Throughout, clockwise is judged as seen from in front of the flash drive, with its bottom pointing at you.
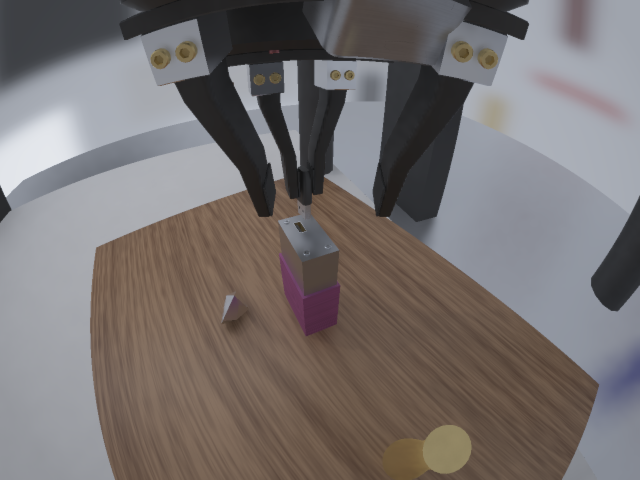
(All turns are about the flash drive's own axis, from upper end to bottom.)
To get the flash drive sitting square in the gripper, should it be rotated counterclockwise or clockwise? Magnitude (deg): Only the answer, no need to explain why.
10.8° counterclockwise
